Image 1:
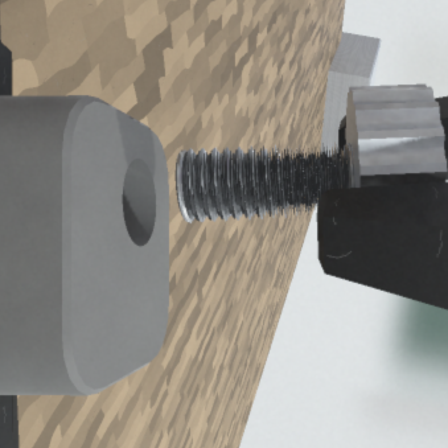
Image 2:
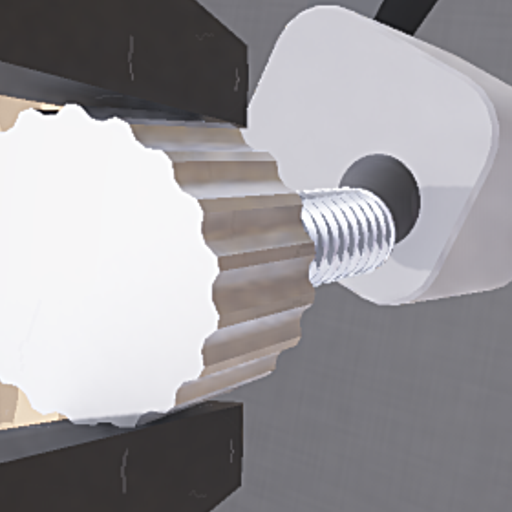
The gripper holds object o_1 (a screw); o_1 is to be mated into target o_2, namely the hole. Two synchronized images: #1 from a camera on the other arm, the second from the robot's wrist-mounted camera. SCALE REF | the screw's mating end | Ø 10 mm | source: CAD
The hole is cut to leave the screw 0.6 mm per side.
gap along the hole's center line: 4.7 mm

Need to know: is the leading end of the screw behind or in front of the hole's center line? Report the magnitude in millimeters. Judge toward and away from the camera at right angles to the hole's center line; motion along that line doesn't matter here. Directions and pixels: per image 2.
in front, 0.8 mm
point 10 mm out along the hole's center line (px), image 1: [217, 202]
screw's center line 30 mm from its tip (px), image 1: [407, 176]
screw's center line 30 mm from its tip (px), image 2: [110, 267]
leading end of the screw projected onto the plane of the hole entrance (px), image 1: [148, 186]
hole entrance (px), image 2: [378, 201]
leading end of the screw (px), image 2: [358, 230]
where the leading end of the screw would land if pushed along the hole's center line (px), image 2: [384, 230]
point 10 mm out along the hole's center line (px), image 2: [320, 197]

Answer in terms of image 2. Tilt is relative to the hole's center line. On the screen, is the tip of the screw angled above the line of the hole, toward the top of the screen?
Yes

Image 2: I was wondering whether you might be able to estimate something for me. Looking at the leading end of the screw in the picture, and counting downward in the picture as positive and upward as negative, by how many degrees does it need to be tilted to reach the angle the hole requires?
+5°
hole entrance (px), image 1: [140, 202]

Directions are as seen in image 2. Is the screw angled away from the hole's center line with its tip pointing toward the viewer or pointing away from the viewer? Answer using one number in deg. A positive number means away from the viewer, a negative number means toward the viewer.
0

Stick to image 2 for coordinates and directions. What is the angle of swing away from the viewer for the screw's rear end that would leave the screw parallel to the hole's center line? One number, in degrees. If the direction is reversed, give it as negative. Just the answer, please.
0
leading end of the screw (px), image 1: [183, 186]

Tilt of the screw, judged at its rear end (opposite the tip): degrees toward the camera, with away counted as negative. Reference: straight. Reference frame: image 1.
-5°

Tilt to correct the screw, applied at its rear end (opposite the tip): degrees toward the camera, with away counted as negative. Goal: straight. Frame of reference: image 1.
5°
